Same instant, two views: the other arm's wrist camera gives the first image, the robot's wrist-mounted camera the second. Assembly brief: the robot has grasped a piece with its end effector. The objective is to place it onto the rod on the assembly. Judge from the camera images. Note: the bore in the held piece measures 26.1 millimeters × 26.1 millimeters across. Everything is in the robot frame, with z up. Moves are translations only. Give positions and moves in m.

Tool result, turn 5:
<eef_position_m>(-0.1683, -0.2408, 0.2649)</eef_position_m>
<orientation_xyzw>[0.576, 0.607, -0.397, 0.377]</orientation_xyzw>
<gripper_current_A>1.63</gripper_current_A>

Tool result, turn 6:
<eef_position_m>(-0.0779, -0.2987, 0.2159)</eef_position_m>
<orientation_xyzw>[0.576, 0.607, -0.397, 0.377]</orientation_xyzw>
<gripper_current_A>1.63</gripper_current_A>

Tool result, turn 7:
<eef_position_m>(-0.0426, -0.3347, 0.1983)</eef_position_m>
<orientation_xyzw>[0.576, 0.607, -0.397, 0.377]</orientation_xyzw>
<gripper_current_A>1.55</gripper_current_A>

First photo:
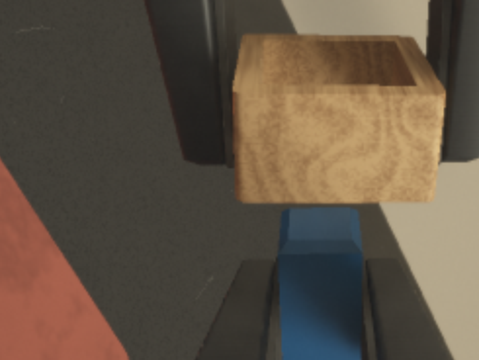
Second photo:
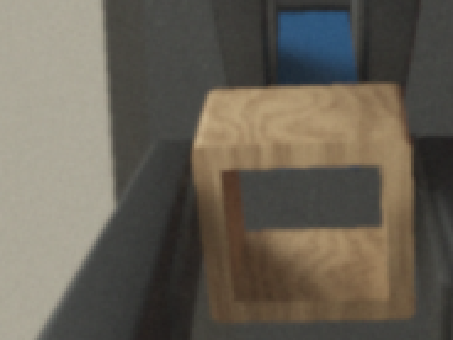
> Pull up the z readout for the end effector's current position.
0.1983
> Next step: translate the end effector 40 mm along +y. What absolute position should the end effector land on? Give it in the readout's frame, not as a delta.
(-0.0426, -0.2947, 0.1983)
